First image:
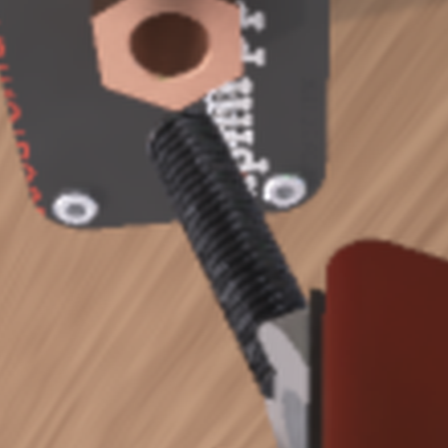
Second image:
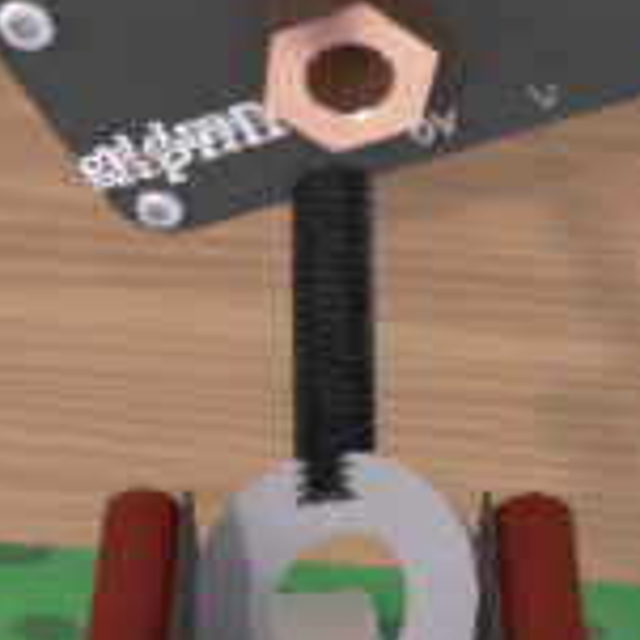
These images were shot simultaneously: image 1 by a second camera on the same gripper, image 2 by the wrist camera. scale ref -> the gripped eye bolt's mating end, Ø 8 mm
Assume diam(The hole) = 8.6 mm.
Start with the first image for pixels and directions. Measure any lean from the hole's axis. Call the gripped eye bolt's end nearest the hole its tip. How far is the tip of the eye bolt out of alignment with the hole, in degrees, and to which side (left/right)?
16.6 degrees, left
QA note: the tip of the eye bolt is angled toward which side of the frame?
Left
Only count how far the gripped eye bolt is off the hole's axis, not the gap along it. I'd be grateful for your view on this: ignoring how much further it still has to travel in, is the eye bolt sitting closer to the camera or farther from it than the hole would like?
farther
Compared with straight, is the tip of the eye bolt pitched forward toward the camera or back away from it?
The tip is pitched forward toward the camera.
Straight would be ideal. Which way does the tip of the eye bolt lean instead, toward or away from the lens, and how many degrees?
Toward the lens, 5.4°
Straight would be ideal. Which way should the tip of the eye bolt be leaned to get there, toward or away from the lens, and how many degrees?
Away from the lens, 5.4°
